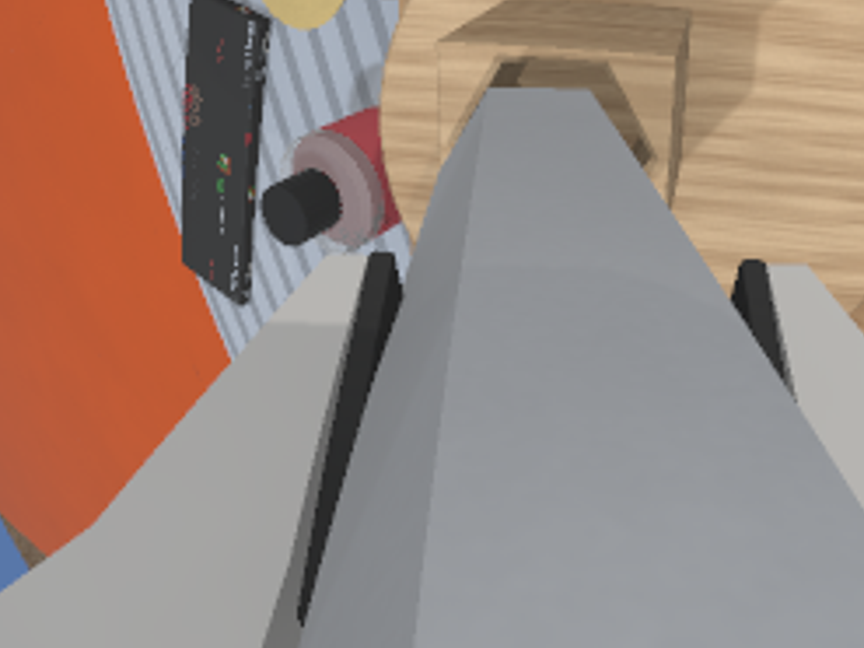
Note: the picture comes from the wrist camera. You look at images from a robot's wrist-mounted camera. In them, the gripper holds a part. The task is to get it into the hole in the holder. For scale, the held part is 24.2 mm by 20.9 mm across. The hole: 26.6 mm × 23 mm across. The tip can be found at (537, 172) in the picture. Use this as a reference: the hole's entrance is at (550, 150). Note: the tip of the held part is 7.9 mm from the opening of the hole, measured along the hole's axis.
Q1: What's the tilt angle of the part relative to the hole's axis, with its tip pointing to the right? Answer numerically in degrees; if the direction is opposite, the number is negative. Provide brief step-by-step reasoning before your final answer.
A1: Tip at (537, 172)
50 mm back along its center line: (566, 367)
If it were straight, that would be at (369, 432)
The difference has a component of 195.6 px to the right
At about 14.42 px/mm, that's 195.6 / 14.42 = 13.6 mm
Its back end leans asin(13.6 / 50) = 16° that way, so its tip points to the left
Answer: -16
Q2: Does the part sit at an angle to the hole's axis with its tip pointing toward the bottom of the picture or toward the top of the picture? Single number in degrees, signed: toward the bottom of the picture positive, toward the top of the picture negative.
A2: +7
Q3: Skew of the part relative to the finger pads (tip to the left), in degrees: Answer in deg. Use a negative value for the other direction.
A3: +5
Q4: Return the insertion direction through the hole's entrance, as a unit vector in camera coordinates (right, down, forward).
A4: [0.21, -0.36, 0.91]
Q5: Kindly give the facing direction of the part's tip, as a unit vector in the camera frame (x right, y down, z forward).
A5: [-0.06, -0.25, 0.97]
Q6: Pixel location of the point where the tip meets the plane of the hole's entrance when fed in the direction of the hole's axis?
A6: (551, 151)
